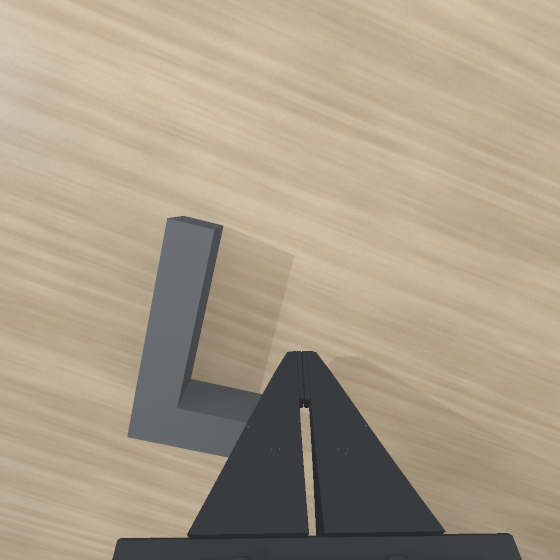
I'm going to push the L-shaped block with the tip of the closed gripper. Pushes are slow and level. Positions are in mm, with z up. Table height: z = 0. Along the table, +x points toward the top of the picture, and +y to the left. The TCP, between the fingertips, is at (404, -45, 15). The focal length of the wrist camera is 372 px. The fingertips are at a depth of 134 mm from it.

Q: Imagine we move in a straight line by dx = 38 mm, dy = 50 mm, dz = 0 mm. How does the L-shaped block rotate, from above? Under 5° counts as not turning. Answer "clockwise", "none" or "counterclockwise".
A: counterclockwise

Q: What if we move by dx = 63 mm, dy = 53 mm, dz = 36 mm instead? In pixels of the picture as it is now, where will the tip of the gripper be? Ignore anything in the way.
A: (82, 161)

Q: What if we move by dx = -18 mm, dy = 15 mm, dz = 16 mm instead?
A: (257, 426)

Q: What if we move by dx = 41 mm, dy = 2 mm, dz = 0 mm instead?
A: (296, 241)
